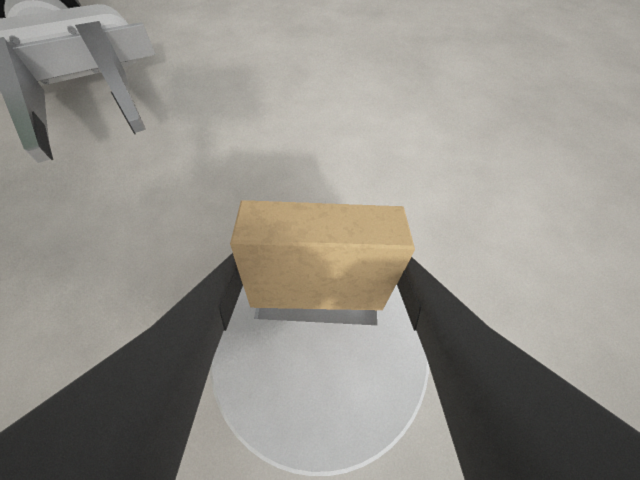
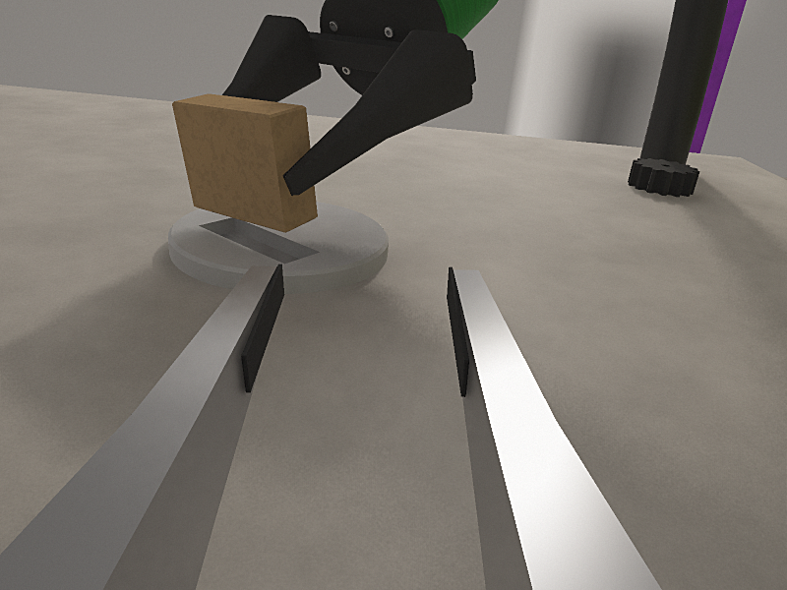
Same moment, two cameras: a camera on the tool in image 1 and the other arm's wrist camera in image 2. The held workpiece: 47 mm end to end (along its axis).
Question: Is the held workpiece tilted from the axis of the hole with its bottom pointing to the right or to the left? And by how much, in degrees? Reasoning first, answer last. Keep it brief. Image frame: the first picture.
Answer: Bottom at (317, 290)
30 mm back along its center line: (320, 252)
If it were straight, that would be at (316, 260)
The difference has a component of 5.1 px to the right
At about 2.63 px/mm, that's 5.1 / 2.63 = 1.9 mm
Its rear end leans asin(1.9 / 30) = 4° that way, so its bottom points to the left
Final answer: 4° left
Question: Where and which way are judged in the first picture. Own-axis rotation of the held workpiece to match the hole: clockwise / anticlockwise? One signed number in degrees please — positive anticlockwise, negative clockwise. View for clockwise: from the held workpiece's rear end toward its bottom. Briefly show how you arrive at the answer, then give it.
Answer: Across its bottom, its midline runs from (255, 288) to (377, 291)
Matched to the hole, that would run from (256, 285) to (377, 294)
So it's rolled about 3° anticlockwise
Final answer: -3
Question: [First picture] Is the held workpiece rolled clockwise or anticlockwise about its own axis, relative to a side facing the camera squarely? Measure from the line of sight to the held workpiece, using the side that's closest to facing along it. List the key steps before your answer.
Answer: Across its bottom, its midline runs from (255, 288) to (377, 291)
Square to the camera, that would run from (256, 284) to (378, 296)
So it's rolled about 5° anticlockwise
Final answer: anticlockwise
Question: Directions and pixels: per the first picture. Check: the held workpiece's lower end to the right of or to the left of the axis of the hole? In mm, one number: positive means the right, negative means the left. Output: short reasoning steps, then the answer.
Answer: Bottom at (317, 290), hole at (316, 301)
Gap along the axis ≈ 12.3 mm
Pushed straight in, it lands at (317, 299)
Its miss has a component of 1.0 px to the right
Scale that way ≈ 1.99 px/mm
Offset = 1.0 / 1.99 = 0.5 mm
Final answer: 0.5
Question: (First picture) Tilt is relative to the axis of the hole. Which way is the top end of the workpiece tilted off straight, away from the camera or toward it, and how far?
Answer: Away from the camera, 7 degrees
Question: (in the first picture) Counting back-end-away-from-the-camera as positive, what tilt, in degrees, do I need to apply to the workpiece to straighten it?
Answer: -7 degrees
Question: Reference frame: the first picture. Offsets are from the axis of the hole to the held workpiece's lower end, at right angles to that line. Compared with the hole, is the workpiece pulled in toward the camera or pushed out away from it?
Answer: Pushed out
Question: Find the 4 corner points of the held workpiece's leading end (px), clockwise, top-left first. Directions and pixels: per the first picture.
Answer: (258, 272), (375, 275), (380, 309), (252, 306)
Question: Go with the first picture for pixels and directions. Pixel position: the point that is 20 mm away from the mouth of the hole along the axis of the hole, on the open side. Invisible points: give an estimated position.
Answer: (315, 286)
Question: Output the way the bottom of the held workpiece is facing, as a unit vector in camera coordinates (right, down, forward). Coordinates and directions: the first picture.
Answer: [-0.05, 0.62, 0.78]
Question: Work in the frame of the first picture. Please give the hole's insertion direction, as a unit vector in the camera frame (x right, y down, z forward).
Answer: [0.01, 0.52, 0.85]
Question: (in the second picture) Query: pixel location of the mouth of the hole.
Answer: (257, 238)
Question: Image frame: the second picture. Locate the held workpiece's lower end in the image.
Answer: (254, 212)
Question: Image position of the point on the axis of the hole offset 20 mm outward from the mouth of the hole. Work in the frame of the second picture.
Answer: (256, 195)
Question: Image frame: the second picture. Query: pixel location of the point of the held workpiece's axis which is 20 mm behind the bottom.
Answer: (246, 169)
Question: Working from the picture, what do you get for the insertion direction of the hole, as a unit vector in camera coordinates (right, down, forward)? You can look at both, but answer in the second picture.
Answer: [-0.08, 0.90, 0.43]
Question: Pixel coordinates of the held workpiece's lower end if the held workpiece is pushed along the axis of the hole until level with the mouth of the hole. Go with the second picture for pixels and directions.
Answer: (254, 238)
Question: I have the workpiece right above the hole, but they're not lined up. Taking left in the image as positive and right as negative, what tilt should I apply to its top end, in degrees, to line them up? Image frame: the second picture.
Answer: -7°
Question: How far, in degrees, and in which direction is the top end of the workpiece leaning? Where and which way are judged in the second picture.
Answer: 7° to the left
